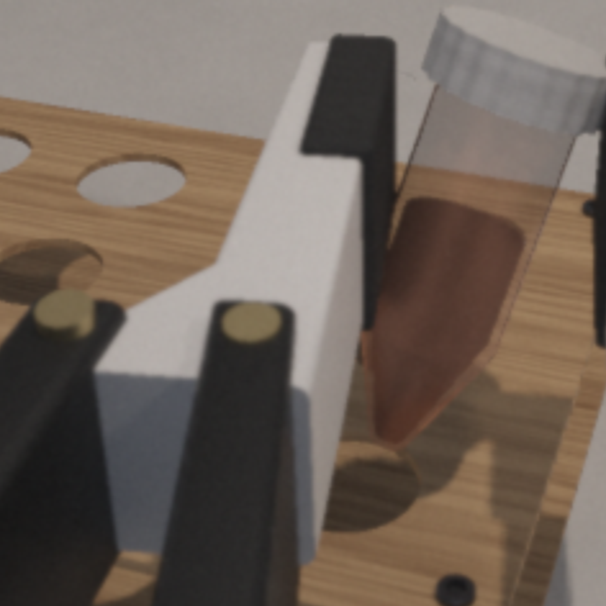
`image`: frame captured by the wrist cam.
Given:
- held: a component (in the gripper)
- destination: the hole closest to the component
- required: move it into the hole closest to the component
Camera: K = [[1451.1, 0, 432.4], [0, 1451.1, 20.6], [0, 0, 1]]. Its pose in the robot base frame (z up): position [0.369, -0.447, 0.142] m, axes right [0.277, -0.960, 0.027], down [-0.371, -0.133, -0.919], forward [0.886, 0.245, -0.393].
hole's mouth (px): (346, 479)
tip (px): (386, 441)
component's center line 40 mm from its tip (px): (504, 115)
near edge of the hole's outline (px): (345, 533)
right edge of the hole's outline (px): (421, 479)
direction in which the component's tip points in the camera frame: [-0.32, 0.93, 0.19]
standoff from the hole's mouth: 7 mm
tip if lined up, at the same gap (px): (347, 432)
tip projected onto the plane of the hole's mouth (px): (385, 488)
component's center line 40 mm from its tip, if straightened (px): (392, 123)
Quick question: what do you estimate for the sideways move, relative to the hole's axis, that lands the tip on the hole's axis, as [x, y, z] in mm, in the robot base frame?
[0.1, 4.7, 0.0]
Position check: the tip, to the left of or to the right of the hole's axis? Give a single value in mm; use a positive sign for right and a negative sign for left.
4
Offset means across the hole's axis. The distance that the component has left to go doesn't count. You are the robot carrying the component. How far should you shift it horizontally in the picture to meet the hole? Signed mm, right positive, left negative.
-4 mm
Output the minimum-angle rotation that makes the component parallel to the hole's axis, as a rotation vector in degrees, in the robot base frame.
[-14, -16, 0]
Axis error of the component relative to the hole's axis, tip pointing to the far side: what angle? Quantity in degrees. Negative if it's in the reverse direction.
-11
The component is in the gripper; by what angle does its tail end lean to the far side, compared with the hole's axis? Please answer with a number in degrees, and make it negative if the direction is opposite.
11
